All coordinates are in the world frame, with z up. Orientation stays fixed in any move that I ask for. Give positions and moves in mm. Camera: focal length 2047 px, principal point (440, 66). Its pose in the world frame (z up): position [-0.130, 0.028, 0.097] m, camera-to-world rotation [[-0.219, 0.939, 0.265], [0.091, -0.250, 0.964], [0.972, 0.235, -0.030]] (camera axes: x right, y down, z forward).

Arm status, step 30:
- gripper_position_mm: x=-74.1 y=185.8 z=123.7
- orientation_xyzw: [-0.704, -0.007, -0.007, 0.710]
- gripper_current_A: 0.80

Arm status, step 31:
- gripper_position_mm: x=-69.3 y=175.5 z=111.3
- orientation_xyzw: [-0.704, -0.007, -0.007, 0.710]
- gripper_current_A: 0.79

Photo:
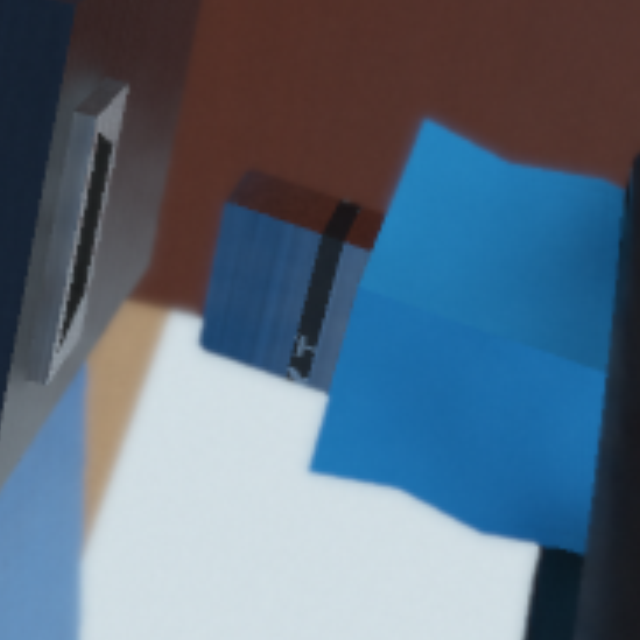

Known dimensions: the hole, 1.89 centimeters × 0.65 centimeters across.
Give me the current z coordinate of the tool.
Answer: 111.3
